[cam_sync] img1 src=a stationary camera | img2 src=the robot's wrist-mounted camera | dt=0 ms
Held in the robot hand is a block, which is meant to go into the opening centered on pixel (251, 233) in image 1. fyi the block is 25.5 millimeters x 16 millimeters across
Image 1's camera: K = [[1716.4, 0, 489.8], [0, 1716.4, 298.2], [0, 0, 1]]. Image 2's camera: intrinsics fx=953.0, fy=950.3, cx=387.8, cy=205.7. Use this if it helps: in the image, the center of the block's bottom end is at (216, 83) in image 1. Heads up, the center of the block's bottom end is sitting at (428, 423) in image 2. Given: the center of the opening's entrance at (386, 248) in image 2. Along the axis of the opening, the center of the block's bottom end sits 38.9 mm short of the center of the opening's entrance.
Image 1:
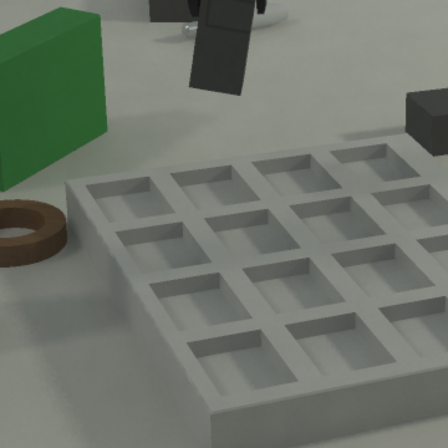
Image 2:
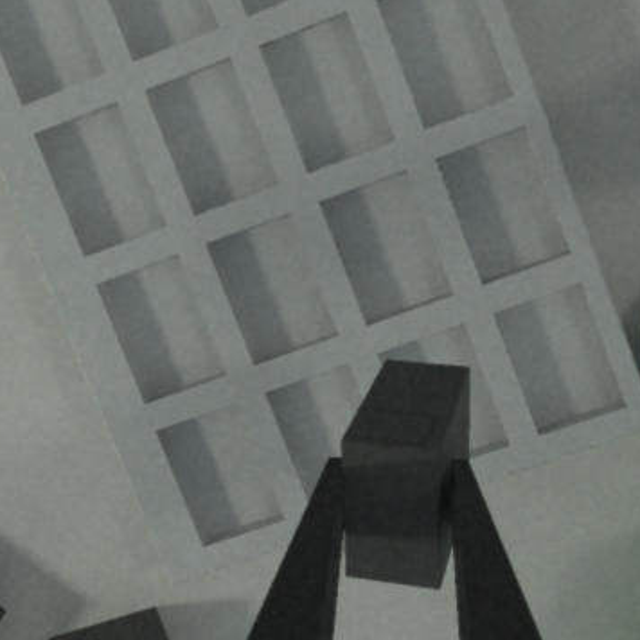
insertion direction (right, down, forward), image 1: [-0.04, 0.89, 0.46]
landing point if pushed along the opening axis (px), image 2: (433, 365)
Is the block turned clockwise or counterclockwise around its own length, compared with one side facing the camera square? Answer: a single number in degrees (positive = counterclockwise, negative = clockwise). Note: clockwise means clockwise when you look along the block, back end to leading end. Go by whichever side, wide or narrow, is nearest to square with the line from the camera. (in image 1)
-1.4
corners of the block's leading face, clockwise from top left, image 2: (386, 358), (470, 366), (469, 486), (388, 477)
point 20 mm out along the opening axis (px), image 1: (250, 174)
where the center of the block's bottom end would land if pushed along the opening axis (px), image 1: (220, 196)
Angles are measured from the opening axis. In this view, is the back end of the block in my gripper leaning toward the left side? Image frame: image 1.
No
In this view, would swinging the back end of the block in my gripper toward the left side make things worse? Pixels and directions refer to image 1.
No
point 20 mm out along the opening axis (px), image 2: (378, 264)
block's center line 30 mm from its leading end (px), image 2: (392, 513)
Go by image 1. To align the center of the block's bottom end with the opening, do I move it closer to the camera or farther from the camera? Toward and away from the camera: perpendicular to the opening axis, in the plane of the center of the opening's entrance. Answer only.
closer
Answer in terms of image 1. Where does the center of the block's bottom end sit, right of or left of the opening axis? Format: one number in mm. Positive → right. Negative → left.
-9.5
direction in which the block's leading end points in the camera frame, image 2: [0.23, -0.27, 0.93]
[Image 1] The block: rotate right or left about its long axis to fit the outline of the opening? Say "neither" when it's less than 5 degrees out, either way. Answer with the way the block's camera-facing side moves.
right
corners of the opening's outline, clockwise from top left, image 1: (203, 218), (268, 208), (301, 248), (234, 259)
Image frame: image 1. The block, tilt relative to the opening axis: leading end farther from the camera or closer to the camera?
closer
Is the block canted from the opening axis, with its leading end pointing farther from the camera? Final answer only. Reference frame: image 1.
no
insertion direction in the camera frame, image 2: [0.08, -0.12, 0.99]
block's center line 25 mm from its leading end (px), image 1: (228, 5)
